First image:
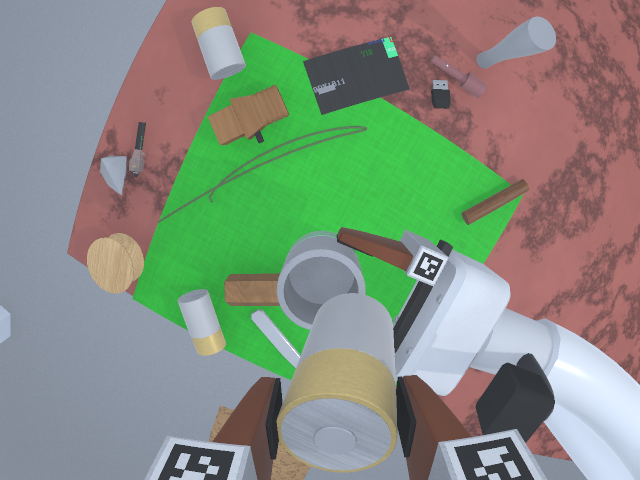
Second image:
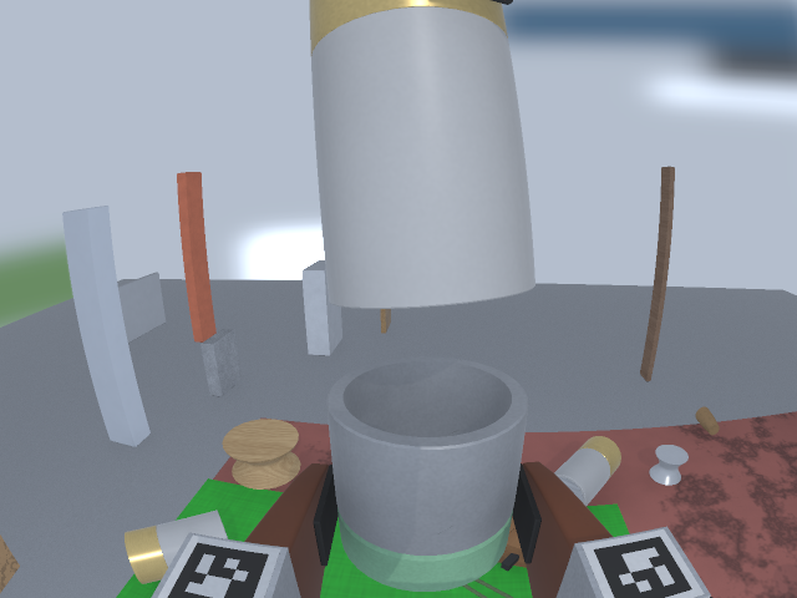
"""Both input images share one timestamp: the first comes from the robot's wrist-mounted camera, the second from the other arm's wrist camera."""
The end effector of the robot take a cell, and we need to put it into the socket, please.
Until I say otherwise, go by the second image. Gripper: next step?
Tilt the cell's tail end 4.9° right and 6.5° towards the camera, pivoting on its leading end. Move the cell 15 mm away from the camera. Then push it straight in.
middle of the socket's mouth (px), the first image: [321, 292]
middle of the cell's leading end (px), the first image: [353, 328]
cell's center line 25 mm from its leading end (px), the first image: [347, 363]
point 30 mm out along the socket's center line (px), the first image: [319, 321]
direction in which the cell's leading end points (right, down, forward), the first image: [0.15, -0.26, 0.95]
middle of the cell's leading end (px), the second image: [432, 292]
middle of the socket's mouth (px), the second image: [427, 392]
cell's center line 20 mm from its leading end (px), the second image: [421, 169]
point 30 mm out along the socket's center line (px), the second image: [428, 250]
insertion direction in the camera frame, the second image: [0.01, 0.97, 0.23]
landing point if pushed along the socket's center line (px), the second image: [430, 428]
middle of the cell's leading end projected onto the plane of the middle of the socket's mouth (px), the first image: [349, 303]
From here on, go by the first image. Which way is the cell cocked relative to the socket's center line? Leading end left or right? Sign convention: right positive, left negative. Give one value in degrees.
+8.1
